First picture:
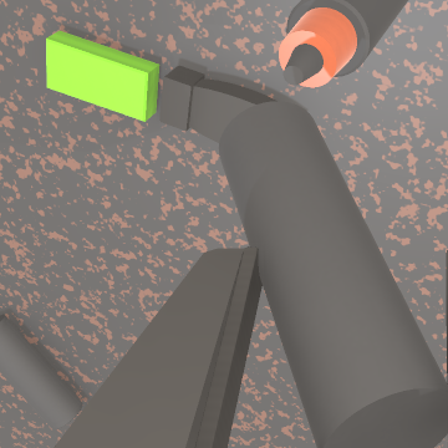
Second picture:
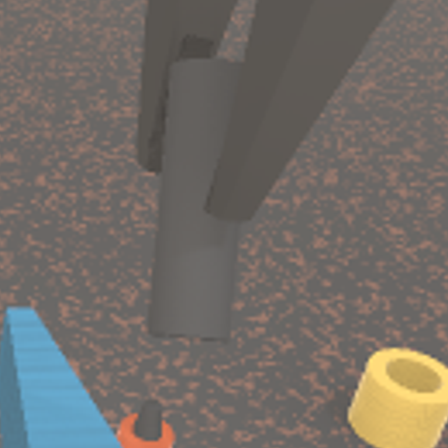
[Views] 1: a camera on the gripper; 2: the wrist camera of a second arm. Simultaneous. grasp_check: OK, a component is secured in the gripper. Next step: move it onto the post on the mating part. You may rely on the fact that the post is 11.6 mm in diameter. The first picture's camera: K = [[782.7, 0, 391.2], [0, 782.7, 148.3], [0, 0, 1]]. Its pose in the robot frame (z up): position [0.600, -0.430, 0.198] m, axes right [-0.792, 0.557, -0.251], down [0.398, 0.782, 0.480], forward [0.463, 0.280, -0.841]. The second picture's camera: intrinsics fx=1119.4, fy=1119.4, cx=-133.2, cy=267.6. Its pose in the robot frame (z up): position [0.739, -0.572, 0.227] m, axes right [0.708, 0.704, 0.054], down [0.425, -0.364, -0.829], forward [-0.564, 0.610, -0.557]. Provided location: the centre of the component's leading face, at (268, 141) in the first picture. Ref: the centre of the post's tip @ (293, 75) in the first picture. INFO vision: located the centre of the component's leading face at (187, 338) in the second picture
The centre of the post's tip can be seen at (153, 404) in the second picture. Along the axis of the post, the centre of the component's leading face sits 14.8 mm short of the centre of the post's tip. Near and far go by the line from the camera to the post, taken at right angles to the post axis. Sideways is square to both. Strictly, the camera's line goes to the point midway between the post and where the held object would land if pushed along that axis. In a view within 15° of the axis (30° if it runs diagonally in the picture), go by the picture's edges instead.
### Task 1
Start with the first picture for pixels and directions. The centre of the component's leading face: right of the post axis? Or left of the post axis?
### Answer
Right
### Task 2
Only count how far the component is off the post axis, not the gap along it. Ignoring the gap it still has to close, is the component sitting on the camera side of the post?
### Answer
No
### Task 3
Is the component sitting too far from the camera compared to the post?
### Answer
Yes
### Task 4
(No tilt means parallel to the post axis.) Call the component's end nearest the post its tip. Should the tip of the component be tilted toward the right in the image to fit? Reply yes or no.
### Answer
yes
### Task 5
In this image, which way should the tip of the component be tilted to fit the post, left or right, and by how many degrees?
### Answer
Right, 34 degrees
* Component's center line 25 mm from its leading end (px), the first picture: (317, 258)
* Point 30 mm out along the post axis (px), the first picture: (211, 167)
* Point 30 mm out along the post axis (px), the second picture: (187, 276)
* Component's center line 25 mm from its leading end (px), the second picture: (199, 205)
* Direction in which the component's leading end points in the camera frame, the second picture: [-0.11, 0.99, -0.05]
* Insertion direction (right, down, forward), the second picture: [-0.05, 0.83, 0.56]
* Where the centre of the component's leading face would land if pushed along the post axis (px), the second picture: (171, 398)
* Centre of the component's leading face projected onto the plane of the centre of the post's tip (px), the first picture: (302, 99)
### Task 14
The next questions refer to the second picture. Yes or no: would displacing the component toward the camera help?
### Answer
Yes
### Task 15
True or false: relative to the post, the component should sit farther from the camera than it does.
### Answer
False
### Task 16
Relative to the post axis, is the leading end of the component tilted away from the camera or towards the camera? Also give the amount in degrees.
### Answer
36 degrees towards
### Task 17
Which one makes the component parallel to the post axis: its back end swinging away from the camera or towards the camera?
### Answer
Towards
